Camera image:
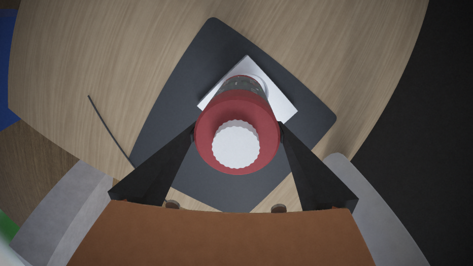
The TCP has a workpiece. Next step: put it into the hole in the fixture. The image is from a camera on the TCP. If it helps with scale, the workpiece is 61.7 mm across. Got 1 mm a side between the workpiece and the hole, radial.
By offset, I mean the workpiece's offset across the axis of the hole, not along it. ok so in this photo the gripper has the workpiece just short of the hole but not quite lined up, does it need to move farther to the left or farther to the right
farther to the right
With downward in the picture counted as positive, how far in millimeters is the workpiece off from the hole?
-7 mm
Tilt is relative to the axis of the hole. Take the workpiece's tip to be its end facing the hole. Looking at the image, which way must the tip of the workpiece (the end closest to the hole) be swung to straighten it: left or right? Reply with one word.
left
